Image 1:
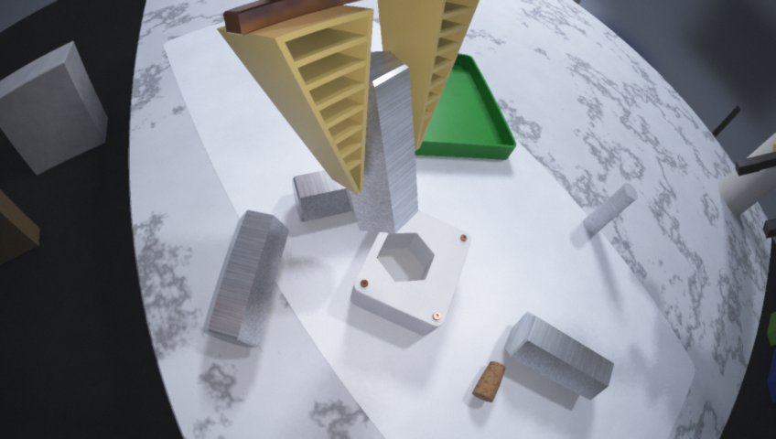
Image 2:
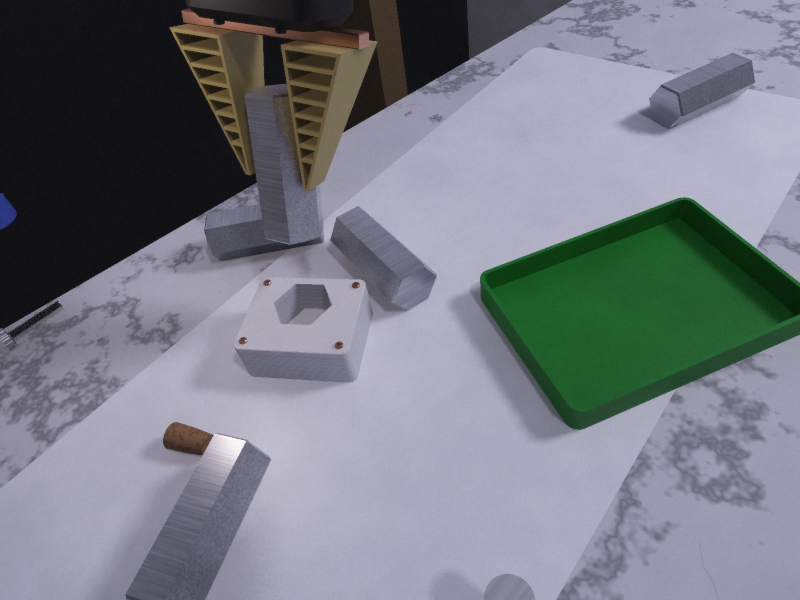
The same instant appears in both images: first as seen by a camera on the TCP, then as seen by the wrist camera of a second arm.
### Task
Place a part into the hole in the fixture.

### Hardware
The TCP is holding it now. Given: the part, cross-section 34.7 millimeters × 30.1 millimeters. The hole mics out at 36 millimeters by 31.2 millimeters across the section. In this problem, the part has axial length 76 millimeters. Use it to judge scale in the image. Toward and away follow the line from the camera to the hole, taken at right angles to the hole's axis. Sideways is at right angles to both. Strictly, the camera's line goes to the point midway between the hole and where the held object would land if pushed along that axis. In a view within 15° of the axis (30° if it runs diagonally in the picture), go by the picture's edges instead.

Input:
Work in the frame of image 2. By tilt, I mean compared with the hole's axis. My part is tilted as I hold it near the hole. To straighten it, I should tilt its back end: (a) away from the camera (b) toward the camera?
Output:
b
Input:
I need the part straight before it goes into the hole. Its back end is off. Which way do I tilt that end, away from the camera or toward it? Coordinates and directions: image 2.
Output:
Toward the camera.
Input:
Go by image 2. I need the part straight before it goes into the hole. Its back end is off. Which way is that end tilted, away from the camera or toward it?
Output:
Away from the camera.
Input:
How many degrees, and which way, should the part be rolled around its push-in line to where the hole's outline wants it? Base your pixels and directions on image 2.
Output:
19° counterclockwise.
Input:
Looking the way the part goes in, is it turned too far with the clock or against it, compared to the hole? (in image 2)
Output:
With it
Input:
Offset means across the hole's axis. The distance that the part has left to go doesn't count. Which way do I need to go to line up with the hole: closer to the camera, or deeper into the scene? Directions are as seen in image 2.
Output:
Closer to the camera.
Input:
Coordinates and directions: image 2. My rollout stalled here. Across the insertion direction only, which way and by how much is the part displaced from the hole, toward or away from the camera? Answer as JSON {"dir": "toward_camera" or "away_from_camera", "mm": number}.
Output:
{"dir": "away_from_camera", "mm": 19}
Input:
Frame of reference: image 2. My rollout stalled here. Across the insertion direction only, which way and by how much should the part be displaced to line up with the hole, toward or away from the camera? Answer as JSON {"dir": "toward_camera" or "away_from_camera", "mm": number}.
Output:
{"dir": "toward_camera", "mm": 19}
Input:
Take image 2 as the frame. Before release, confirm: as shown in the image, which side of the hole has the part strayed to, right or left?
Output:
Right
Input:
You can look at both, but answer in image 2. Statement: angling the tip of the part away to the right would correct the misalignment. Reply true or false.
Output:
true
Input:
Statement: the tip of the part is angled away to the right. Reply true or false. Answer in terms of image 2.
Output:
false
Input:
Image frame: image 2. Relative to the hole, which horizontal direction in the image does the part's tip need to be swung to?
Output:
Right
